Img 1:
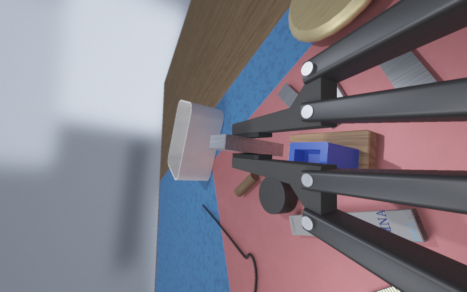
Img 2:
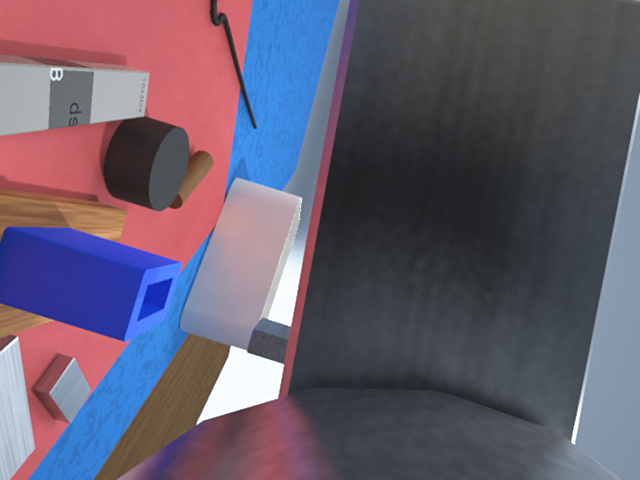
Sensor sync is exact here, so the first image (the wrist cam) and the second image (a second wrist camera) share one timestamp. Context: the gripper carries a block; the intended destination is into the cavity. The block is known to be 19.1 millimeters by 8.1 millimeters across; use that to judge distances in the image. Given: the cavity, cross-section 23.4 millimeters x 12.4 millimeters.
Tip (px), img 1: (273, 150)
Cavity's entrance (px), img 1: (306, 157)
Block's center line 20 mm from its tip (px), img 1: (249, 146)
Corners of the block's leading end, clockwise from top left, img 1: (264, 144), (284, 144), (283, 156), (263, 155)
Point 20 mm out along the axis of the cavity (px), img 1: (288, 154)
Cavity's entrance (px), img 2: (156, 297)
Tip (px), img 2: (254, 333)
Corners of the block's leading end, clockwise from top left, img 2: (261, 317), (255, 337), (245, 352), (253, 328)
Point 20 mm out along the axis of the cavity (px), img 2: (211, 314)
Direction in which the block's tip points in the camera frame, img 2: [-0.96, -0.30, 0.00]
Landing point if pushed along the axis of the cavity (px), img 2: (154, 302)
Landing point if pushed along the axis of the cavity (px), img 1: (307, 155)
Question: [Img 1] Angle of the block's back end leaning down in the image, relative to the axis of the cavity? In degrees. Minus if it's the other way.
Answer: 0
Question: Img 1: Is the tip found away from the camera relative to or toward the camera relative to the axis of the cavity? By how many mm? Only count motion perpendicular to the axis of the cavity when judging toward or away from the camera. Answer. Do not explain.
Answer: 1 mm toward
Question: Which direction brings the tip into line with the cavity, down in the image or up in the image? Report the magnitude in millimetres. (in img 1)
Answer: 2 mm down
